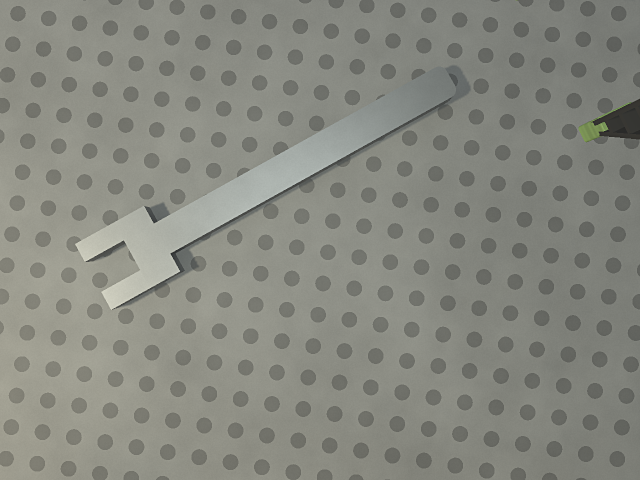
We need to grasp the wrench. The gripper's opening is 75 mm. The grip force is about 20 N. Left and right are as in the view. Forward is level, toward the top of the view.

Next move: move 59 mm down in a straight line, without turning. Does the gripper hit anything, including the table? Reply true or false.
false
